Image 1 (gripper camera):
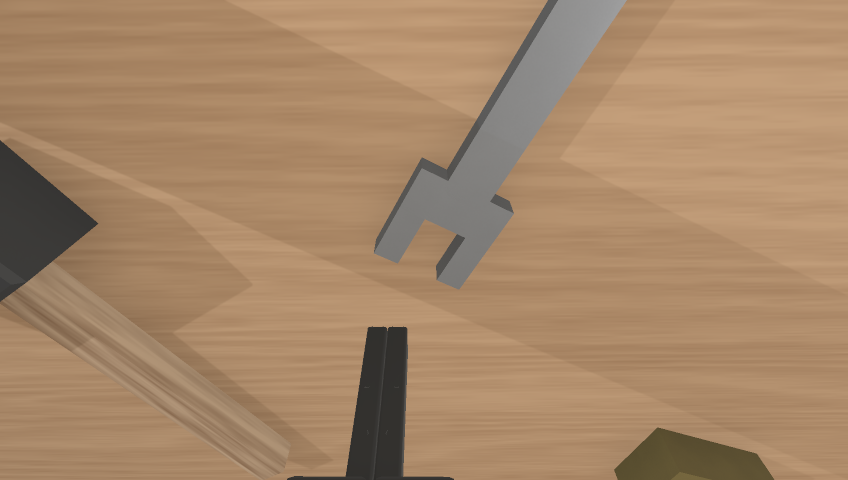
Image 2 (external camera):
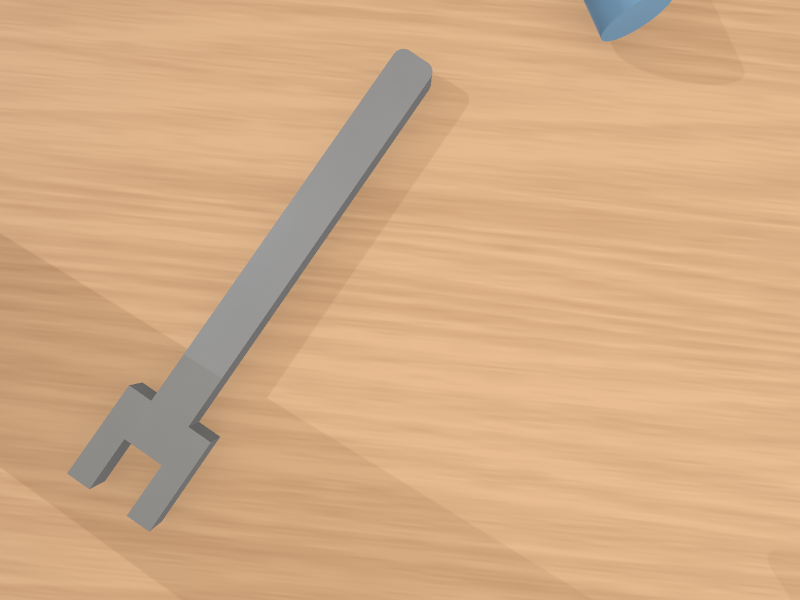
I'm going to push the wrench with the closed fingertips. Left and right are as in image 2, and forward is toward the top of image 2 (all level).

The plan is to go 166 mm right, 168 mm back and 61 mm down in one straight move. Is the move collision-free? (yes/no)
yes
